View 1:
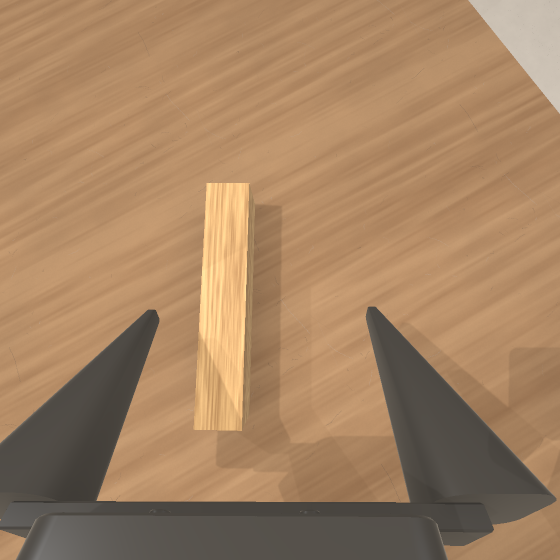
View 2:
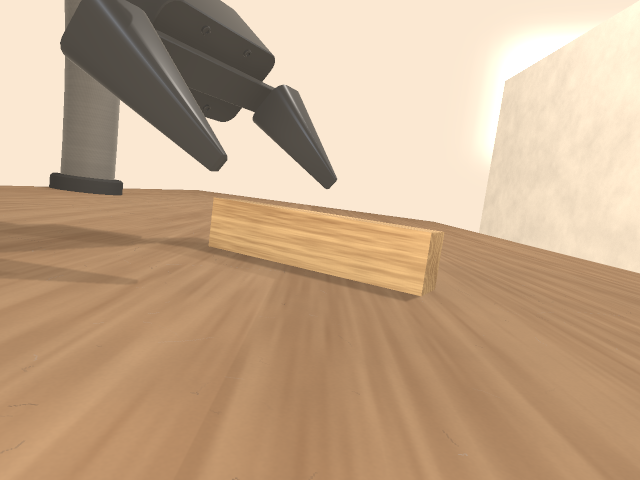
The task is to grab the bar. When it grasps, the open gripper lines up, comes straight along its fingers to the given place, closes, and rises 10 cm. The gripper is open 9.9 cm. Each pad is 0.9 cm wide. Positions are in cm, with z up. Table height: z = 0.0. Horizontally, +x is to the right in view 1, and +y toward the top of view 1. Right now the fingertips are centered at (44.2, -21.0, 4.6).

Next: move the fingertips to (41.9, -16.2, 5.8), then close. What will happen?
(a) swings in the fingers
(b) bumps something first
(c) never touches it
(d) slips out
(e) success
c

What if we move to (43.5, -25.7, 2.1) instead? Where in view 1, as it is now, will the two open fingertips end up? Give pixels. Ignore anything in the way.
(159, 404) and (345, 403)

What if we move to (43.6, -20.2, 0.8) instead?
(175, 304) and (339, 302)
